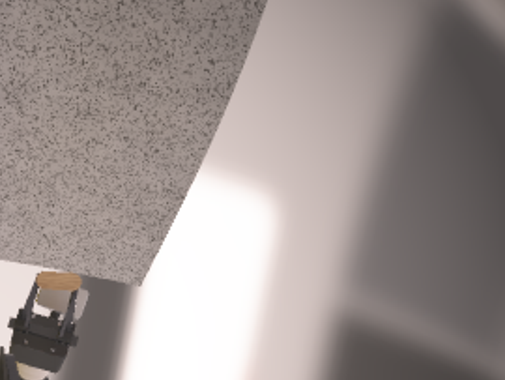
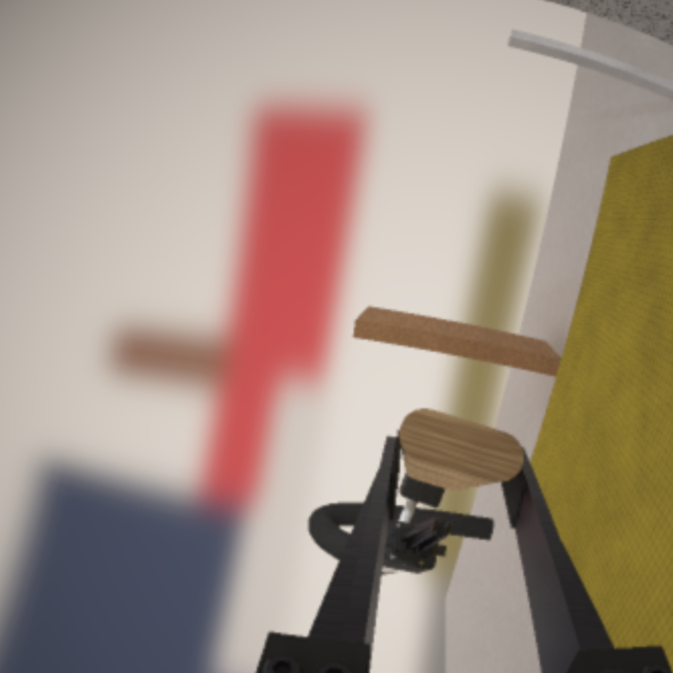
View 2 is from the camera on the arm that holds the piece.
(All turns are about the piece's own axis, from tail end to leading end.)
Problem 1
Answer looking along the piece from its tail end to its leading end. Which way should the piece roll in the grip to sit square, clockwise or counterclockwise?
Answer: counterclockwise
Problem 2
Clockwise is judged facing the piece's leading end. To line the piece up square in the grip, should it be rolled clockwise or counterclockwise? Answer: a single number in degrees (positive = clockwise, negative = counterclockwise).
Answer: 13
